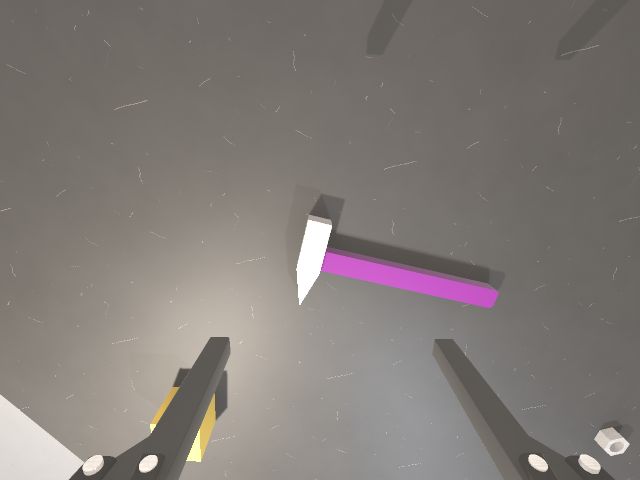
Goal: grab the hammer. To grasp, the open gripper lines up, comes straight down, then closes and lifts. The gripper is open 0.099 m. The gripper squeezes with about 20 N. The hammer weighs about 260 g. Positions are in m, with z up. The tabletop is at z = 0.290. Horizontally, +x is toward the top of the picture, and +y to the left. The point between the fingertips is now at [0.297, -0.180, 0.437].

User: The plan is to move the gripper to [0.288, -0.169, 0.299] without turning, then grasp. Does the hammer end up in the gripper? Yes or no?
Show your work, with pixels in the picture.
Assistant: Open fingertips: [259, 260] and [365, 261]
Their height above the table: 0.009 m
Way in: a finger hits the hammer at [366, 268].
Answer: No
